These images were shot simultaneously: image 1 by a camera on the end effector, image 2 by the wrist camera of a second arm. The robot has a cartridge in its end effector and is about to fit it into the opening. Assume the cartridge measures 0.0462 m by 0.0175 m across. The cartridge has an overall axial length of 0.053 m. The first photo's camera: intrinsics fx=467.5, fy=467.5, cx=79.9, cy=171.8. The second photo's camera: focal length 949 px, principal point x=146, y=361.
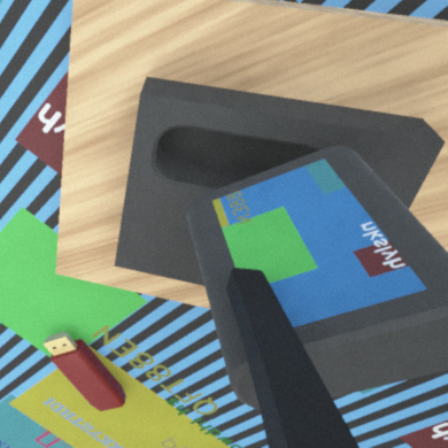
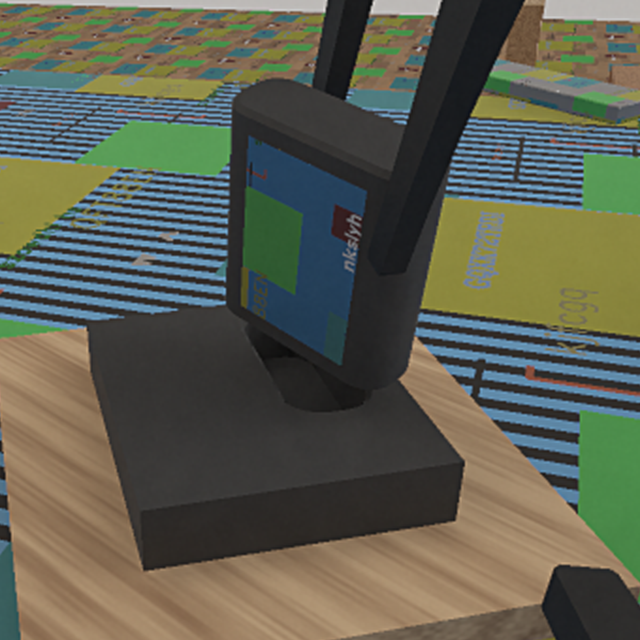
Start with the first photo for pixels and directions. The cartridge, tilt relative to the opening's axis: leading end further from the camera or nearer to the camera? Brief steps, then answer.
Leading end at x=269, y=193
50 mm back along its center line: x=354, y=352
If it were straight, that would be at x=298, y=338
The difference has a component of 19.4 px further from the camera
At about 3.84 px/mm, that's 19.4 / 3.84 = 5.1 mm
Its rear end leans asin(5.1 / 50) = 6° that way, so its leading end points nearer to the camera
Answer: Nearer
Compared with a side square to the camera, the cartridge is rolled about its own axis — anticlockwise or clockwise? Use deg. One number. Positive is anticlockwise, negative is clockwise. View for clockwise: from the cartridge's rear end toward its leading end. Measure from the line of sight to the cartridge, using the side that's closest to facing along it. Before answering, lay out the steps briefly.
Across its leading end, its midline runs from x=193, y=222 to x=353, y=163
Square to the camera, that would run from x=196, y=226 to x=351, y=157
So it's rolled about 5° clockwise
Answer: -5
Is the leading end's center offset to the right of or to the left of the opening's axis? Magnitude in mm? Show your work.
Leading end at x=269, y=193, opening at x=236, y=166
Gap along the axis ≈ 10.8 mm
Pushed straight in, it lands at x=265, y=174
Its miss has a component of 28.3 px to the right
Scale that way ≈ 3.62 px/mm
Offset = 28.3 / 3.62 = 7.8 mm
Answer: Right, 7.8 mm
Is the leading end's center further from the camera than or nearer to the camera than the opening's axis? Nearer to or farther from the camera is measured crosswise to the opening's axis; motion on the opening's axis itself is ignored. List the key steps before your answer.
The first photo: leading end at x=269, y=193, opening at x=236, y=166
The second photo: leading end at x=312, y=333, opening at x=301, y=355
Let g be the gap along the axis, d the offset away from the first photo's camera, and s the offset to the right in the first photo
s ≈ 7.8 mm
In the first photo it looks 8.3 mm out along the axis: 0.48 g + 0.87 d - 0.05 s = 8.3
In the second photo it looks 5.1 mm out along the axis: 0.87 g - 0.33 d - 0.38 s = 5.1
Solving: g = 10.8 mm, d = 4.0 mm
Answer: Further
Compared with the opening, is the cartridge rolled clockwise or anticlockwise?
Anticlockwise
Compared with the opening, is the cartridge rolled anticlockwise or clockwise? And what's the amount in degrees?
Anticlockwise, 32°
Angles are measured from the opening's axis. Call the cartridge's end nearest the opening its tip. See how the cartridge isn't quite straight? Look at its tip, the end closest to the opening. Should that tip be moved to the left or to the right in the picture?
Right
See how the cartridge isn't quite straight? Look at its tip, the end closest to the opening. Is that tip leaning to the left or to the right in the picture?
Left
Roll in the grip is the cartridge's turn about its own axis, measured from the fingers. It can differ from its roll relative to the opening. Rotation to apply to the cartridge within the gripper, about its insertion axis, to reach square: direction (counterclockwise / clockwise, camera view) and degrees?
clockwise, 33°
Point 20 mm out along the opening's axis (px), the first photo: x=239, y=203
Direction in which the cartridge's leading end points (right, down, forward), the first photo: [0.03, -0.54, 0.84]
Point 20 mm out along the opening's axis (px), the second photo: x=305, y=280
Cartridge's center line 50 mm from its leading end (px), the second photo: x=335, y=135
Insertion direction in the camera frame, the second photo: [0.04, 0.86, 0.50]
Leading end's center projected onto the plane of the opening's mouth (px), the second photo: x=310, y=373
